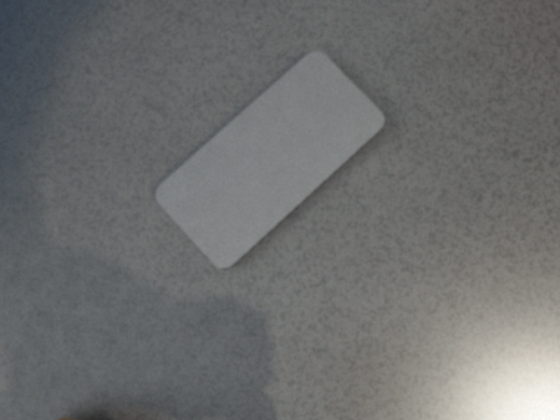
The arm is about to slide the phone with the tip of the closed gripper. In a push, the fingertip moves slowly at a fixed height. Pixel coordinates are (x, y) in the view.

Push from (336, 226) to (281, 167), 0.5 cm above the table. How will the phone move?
It slides along with almost no turn.
